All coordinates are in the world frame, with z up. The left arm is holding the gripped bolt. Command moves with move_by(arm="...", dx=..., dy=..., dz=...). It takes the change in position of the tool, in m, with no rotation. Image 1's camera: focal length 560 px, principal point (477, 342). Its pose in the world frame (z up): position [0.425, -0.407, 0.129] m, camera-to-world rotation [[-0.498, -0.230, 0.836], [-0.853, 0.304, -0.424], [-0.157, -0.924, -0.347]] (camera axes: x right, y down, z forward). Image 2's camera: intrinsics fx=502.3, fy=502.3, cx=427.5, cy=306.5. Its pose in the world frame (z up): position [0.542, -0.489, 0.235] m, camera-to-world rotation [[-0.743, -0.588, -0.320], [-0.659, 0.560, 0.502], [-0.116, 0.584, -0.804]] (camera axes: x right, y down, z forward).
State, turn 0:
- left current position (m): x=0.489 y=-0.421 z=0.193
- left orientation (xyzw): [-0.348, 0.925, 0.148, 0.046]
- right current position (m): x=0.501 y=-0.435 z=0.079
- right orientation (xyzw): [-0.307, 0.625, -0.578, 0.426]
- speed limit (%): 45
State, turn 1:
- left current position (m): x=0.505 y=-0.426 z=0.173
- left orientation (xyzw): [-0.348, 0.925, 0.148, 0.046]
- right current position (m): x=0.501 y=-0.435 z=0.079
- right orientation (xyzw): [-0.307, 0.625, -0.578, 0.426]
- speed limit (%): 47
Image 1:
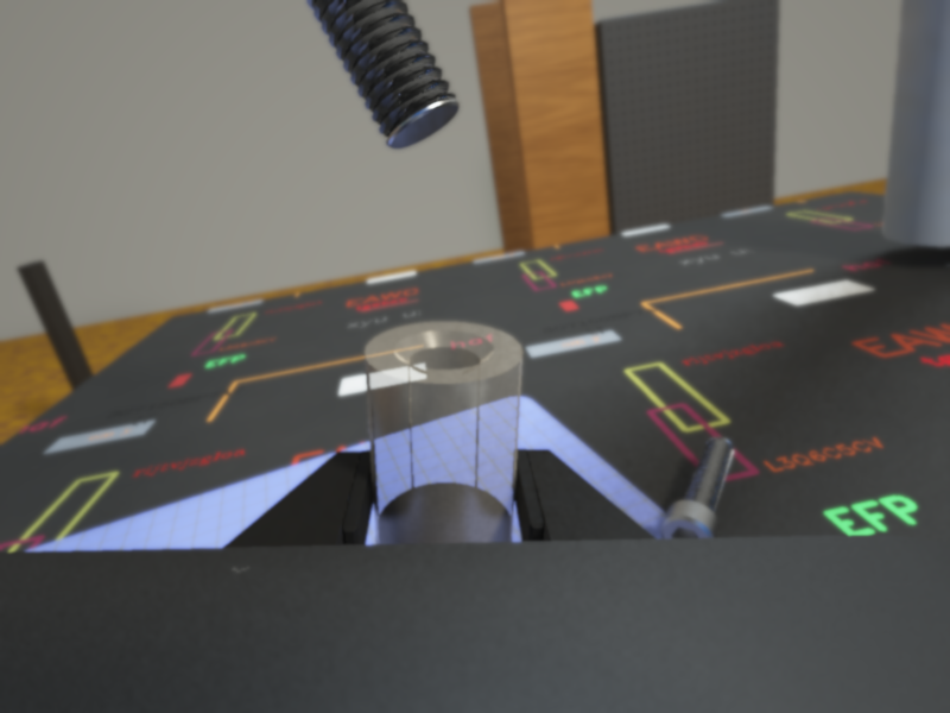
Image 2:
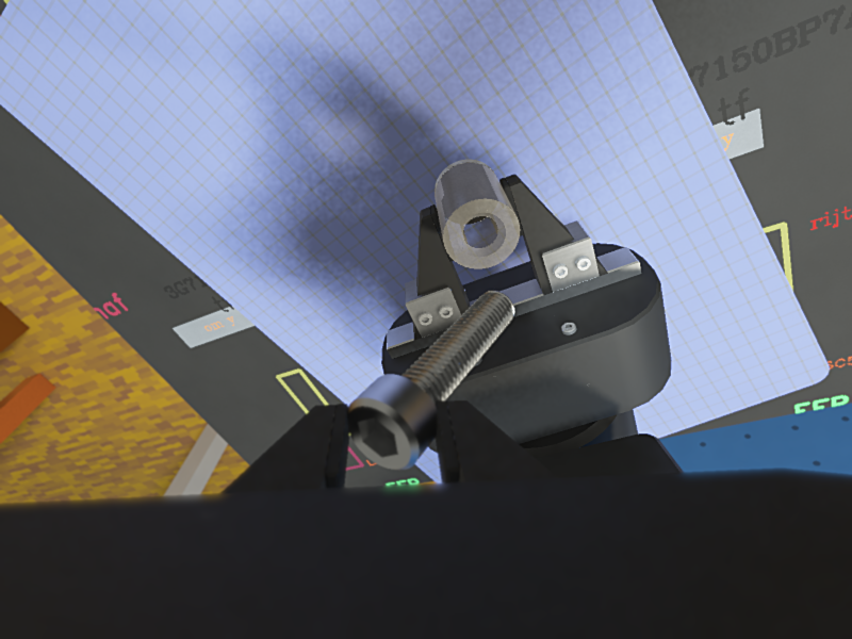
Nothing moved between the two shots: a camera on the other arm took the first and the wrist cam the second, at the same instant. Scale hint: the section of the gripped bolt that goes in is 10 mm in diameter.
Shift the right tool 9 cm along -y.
move_by(arm="right", dx=0.000, dy=-0.090, dz=0.000)
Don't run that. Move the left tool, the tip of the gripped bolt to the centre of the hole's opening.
move_by(arm="left", dx=0.007, dy=0.000, dz=-0.030)
